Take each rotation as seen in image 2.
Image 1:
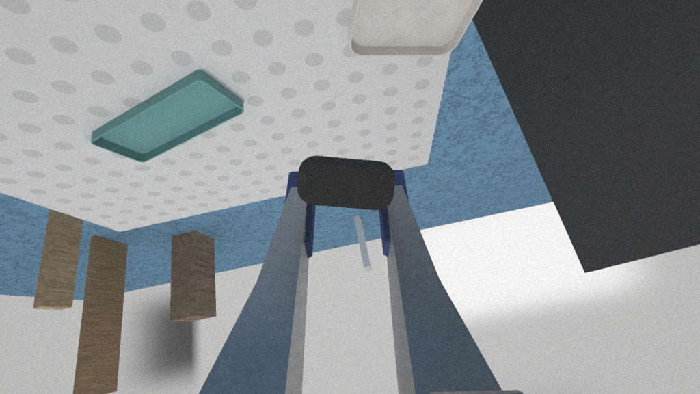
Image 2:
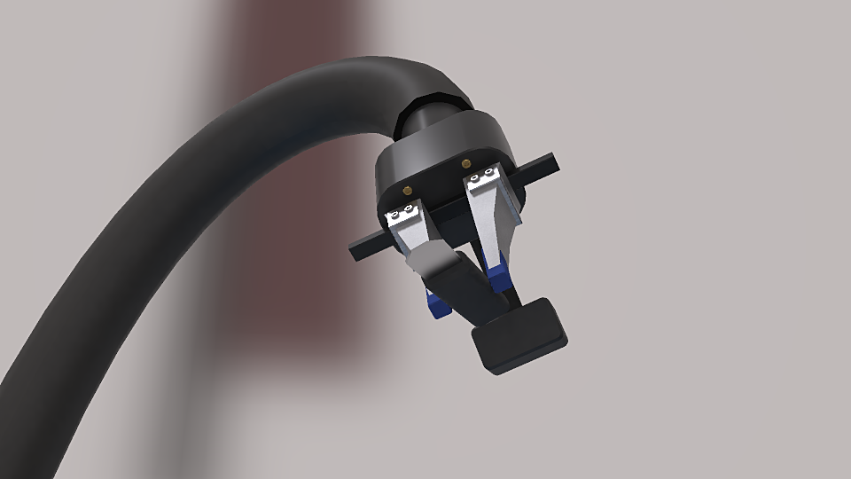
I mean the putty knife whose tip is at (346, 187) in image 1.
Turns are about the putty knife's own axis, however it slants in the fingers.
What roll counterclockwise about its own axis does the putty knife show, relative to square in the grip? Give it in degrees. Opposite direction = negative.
5.9
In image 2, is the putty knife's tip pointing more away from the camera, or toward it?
Toward
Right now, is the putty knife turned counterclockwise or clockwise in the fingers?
Counterclockwise
